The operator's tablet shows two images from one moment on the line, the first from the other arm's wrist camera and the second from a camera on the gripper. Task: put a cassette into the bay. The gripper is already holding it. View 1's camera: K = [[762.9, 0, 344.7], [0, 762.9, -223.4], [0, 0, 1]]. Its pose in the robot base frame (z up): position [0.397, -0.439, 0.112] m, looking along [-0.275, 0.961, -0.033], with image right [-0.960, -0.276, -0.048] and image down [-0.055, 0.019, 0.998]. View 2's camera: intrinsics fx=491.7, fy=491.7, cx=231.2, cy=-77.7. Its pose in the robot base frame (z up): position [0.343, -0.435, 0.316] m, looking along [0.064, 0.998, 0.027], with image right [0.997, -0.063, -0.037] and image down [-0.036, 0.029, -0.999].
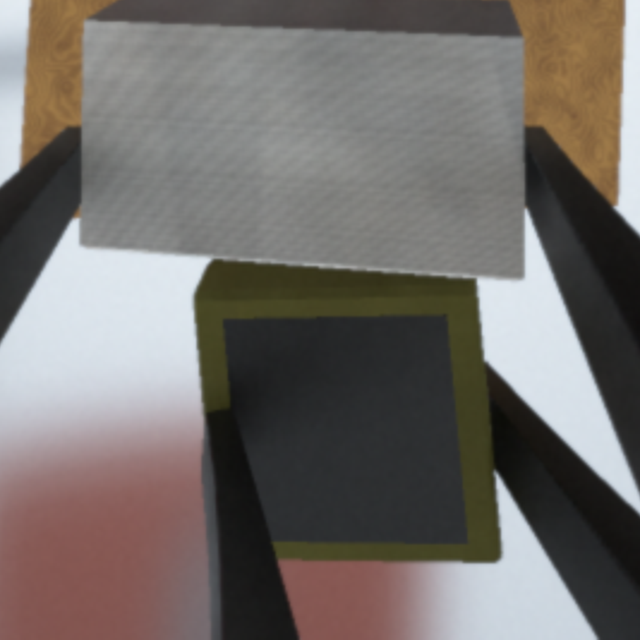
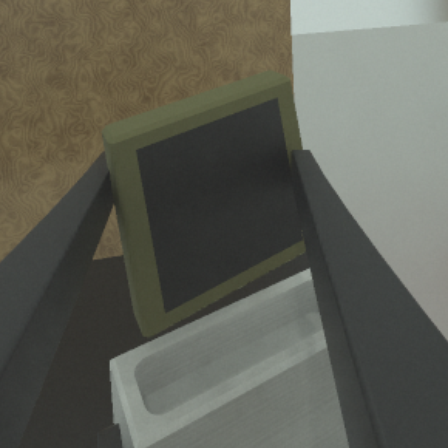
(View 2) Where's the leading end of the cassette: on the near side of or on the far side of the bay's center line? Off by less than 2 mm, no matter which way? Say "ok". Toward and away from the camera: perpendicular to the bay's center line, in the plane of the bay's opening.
far side

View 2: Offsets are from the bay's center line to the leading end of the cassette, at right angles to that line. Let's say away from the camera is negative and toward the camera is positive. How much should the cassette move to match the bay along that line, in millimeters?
+7.3 mm

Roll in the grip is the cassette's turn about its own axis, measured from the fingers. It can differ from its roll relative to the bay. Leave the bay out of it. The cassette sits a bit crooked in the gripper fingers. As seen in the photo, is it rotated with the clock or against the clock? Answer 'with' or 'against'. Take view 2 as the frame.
against

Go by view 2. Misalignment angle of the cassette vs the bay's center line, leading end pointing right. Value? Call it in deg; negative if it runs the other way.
6

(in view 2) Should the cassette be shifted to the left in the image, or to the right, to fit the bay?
It should be shifted to the right.

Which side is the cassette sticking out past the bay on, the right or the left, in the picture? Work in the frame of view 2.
left
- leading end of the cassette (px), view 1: [334, 270]
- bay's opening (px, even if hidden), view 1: [330, 231]
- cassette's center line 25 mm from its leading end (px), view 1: [345, 389]
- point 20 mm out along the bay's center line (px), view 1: [329, 333]
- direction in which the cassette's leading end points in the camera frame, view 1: [-0.09, -1.00, 0.01]
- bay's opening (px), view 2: [247, 337]
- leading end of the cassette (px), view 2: [232, 278]
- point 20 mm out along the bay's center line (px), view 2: [242, 268]
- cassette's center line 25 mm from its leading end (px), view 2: [217, 197]
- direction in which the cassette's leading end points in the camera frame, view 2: [0.18, 0.98, 0.00]
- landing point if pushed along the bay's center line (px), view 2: [235, 318]
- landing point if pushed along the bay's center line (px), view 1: [335, 210]

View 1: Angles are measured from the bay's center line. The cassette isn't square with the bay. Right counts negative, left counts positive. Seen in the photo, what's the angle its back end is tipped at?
-6°

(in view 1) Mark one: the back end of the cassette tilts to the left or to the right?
right

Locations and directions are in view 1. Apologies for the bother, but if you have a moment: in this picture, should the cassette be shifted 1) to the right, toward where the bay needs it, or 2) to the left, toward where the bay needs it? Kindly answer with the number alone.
2

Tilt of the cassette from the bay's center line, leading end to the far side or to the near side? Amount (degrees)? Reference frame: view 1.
2 degrees to the near side

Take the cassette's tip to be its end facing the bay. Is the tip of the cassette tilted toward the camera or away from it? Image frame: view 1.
toward
